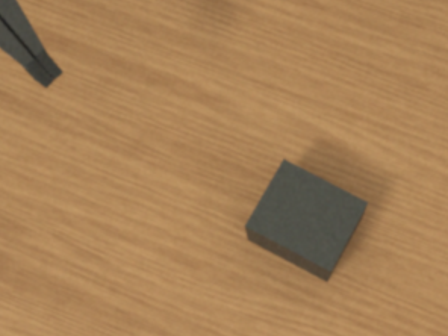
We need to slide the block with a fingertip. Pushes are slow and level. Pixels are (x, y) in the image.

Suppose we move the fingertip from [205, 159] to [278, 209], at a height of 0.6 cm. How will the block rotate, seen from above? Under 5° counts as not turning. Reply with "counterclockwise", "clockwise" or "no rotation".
no rotation
